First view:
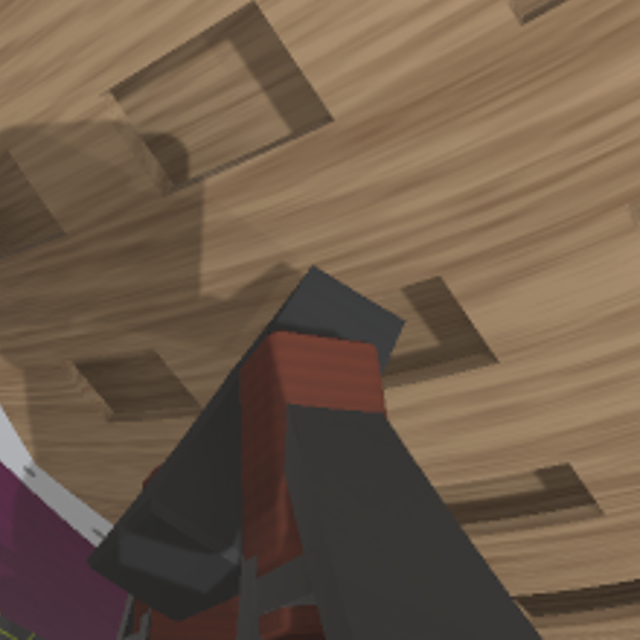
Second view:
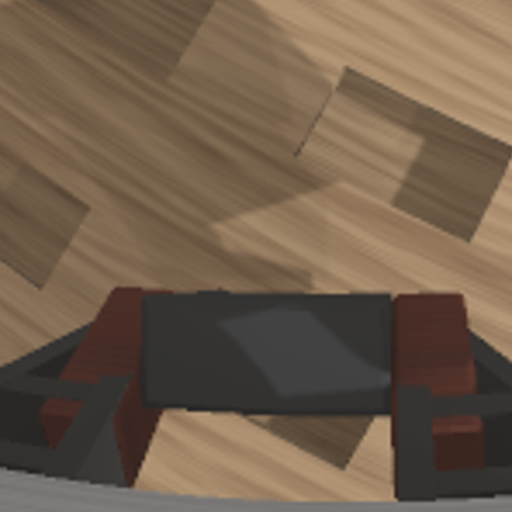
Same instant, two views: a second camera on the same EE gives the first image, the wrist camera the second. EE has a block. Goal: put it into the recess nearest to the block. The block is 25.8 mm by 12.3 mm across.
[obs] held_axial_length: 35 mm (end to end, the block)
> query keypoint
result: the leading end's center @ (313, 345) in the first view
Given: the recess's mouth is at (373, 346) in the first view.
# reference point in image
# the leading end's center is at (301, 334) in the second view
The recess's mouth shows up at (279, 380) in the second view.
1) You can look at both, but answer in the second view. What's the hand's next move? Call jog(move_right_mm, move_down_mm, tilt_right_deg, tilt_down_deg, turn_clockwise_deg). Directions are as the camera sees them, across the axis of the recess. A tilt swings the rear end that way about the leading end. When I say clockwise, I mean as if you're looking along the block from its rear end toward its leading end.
jog(-4.1, 8.1, 0, 0, 29)
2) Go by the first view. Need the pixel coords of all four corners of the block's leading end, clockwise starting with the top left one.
(318, 268), (397, 316), (307, 408), (241, 367)
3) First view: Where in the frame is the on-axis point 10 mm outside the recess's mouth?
(348, 399)
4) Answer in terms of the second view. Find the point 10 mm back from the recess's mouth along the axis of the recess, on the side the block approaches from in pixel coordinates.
(269, 389)
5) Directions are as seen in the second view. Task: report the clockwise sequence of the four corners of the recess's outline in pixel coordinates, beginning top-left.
(219, 286), (396, 380), (343, 470), (167, 374)
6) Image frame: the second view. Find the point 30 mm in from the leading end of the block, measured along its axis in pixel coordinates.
(269, 354)
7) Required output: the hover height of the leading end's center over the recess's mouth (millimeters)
8.9 mm
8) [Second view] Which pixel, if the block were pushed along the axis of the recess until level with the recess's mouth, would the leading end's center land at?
(308, 330)
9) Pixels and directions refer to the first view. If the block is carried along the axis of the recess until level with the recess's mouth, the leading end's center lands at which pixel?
(338, 300)
